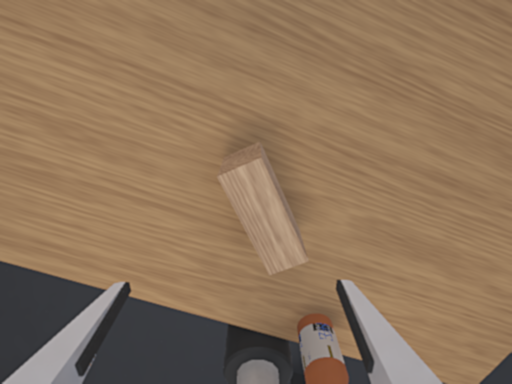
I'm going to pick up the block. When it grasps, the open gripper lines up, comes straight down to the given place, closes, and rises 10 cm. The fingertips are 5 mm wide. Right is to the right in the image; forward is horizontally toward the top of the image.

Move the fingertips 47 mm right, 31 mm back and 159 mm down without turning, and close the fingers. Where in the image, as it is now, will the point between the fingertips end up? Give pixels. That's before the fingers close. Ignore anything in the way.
[293, 199]

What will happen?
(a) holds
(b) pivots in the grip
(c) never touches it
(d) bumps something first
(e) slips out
d

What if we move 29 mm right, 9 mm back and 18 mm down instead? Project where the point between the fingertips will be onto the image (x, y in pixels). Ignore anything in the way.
[294, 273]

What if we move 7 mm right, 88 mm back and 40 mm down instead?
[251, 348]

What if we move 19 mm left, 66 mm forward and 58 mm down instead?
[200, 109]

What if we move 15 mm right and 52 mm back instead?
[267, 367]
